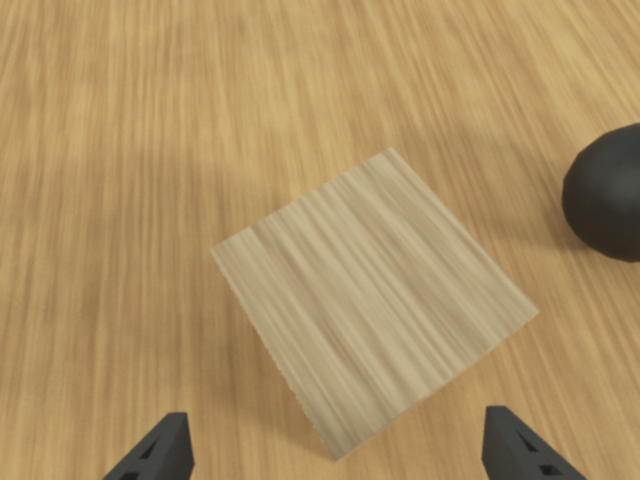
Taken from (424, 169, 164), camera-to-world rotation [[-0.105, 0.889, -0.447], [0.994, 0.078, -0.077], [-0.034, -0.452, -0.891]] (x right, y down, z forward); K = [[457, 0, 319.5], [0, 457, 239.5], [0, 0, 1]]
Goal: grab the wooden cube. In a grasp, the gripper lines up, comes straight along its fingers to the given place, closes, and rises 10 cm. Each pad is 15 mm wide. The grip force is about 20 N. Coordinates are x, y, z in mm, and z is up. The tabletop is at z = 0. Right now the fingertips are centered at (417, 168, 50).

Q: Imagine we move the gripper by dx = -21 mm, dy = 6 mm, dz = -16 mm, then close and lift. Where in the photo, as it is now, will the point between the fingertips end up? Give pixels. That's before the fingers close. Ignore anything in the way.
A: (363, 361)

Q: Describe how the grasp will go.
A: A finger hits the wooden cube on the way in.
